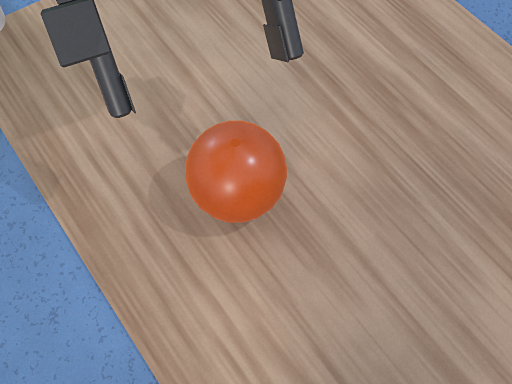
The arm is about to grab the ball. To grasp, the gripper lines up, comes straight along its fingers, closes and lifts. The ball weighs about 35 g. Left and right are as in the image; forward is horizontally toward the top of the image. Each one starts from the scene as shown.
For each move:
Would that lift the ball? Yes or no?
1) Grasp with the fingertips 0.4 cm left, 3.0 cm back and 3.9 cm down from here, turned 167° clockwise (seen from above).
No
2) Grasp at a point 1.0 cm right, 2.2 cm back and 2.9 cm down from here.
No
